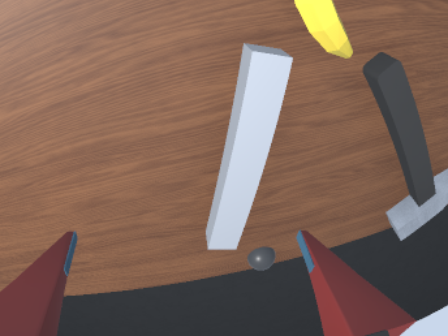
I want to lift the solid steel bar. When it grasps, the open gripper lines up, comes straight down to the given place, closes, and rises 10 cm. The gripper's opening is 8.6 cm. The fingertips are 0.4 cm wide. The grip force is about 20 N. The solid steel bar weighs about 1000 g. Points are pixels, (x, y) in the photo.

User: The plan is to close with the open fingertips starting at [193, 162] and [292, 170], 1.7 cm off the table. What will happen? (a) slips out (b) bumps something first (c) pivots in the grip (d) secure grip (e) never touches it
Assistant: d
